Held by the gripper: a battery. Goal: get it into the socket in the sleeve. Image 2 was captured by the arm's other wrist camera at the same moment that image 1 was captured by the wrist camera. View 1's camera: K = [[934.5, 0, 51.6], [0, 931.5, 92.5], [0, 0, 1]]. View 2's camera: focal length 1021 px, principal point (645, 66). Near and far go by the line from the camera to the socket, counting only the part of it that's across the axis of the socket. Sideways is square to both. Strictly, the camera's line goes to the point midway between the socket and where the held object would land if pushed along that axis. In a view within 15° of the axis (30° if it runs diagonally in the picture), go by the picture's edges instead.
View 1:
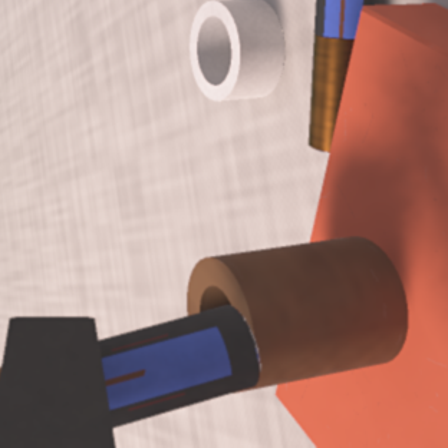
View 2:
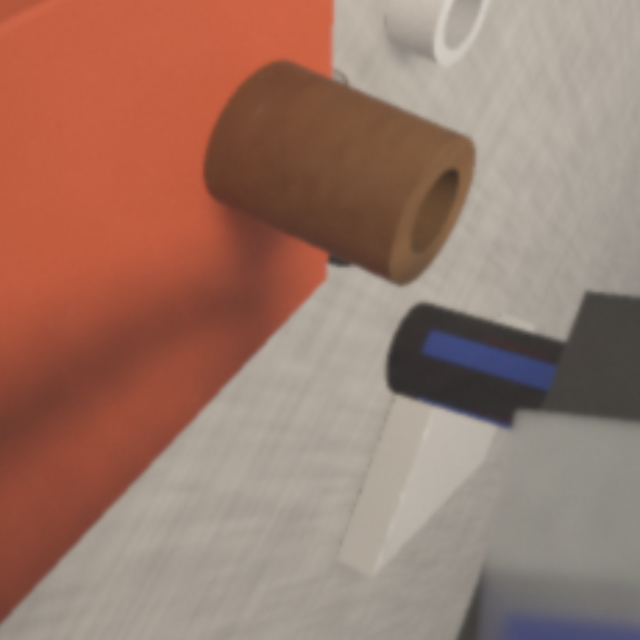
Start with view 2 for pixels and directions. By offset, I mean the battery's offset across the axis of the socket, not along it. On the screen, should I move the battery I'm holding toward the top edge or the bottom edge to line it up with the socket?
top
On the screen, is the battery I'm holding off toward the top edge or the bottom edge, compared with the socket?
bottom
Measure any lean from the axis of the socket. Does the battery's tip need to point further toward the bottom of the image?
No
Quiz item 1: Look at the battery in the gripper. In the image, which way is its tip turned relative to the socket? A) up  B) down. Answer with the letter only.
B
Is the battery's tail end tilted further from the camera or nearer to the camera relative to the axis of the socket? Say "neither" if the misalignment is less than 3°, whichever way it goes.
nearer
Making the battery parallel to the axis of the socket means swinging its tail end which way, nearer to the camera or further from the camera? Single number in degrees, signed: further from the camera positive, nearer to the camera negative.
6
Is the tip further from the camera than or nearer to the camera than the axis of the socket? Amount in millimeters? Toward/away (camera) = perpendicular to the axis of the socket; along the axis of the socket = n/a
nearer, 2.1 mm
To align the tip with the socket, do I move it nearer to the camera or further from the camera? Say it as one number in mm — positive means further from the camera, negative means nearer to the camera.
2.1
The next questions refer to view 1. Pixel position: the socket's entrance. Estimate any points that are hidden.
(218, 324)
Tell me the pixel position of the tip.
(242, 344)
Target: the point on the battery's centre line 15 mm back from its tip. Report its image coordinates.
(132, 376)
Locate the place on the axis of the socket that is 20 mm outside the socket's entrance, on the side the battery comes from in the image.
(89, 346)
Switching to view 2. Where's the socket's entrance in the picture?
(435, 210)
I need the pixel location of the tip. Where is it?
(407, 346)
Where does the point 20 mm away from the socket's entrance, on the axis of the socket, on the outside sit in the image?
(584, 277)
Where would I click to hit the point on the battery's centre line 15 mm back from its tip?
(528, 382)
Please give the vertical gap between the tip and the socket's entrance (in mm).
5.0 mm
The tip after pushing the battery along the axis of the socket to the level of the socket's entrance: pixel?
(369, 328)
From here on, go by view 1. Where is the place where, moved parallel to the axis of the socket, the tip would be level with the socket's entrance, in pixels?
(276, 338)
